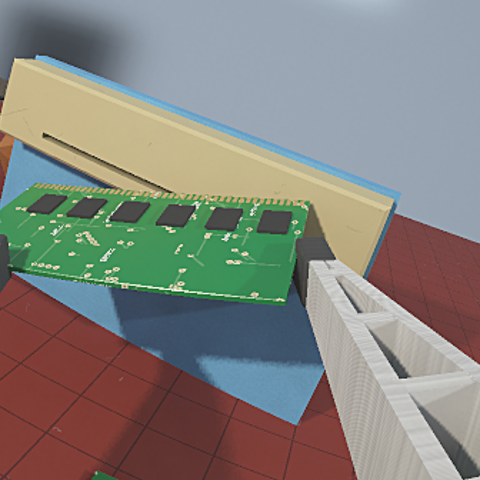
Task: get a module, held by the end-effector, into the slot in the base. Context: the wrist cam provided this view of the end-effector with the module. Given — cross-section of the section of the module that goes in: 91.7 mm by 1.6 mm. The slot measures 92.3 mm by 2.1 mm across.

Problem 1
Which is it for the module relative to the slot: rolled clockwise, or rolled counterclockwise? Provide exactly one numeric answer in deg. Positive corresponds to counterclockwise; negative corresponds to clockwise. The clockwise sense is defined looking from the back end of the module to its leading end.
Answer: 17
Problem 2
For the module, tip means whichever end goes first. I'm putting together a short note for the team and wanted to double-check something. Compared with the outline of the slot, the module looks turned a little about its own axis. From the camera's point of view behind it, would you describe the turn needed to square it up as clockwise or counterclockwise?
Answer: Clockwise
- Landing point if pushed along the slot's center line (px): [171, 191]
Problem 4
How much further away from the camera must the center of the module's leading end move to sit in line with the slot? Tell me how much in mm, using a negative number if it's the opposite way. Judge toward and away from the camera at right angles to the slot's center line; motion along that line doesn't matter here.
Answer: 7.6
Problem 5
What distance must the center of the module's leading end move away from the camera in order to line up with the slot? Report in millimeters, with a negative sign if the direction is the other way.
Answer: 7.6
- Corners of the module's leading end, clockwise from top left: [41, 182], [302, 199], [302, 204], [42, 187]
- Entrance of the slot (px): [147, 184]
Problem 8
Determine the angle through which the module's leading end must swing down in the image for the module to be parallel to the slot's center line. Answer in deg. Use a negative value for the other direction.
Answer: 16
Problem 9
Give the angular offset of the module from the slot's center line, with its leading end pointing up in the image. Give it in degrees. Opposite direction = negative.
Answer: 16
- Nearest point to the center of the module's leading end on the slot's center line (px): [137, 187]
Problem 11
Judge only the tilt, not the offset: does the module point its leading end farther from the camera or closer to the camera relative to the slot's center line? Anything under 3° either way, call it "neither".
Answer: neither
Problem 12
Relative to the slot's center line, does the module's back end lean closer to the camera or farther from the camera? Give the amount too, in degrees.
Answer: Closer, 1°
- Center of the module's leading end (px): [161, 194]
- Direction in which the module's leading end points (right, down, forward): [0.27, -0.29, 0.92]
